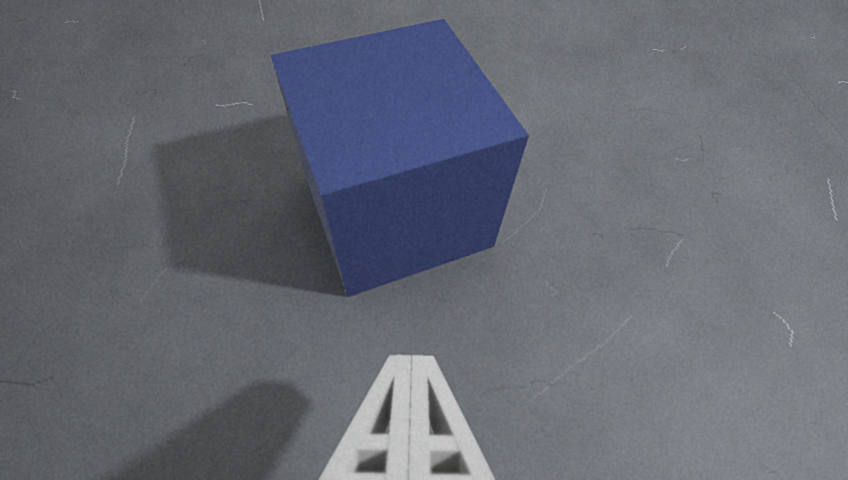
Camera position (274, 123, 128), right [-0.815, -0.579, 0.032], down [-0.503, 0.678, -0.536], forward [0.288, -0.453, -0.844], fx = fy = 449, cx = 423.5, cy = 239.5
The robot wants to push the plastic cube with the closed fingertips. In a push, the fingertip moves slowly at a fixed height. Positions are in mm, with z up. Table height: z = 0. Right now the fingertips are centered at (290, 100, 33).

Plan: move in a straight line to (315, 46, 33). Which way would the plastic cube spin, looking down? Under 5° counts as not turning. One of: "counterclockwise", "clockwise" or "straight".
counterclockwise

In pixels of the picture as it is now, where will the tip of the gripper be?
(450, 162)

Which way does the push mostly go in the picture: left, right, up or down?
up

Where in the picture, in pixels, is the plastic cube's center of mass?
(394, 161)

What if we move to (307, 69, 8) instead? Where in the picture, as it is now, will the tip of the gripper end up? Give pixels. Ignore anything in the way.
(425, 277)

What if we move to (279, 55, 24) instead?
(542, 268)

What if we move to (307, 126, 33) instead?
(261, 427)

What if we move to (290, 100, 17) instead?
(410, 391)
